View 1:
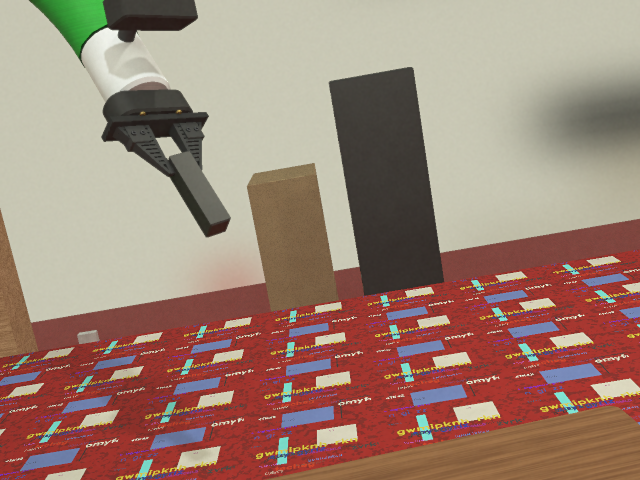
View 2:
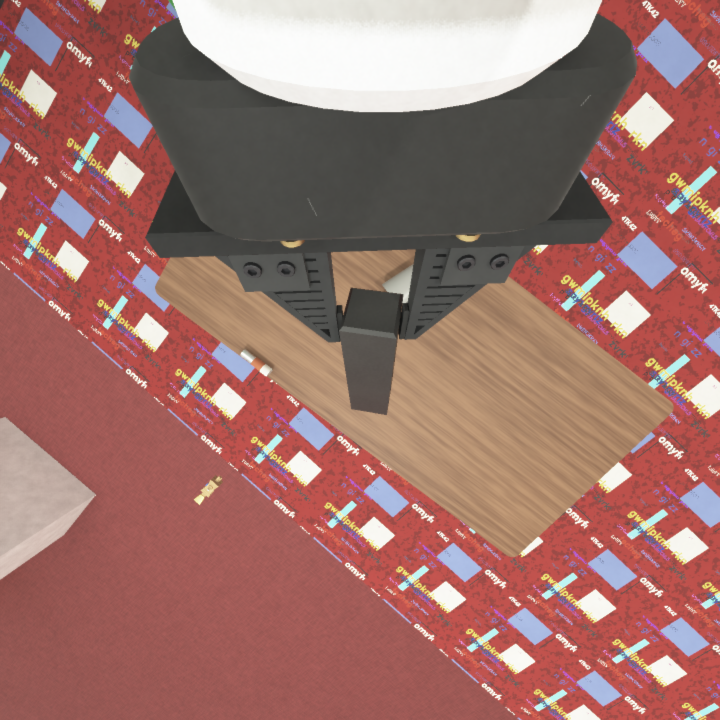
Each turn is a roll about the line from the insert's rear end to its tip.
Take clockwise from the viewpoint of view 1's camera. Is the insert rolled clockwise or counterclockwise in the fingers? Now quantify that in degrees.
counterclockwise, 13 deg
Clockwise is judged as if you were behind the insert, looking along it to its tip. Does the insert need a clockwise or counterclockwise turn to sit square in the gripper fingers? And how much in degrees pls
counterclockwise, 13 deg
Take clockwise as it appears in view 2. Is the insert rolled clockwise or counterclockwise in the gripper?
clockwise
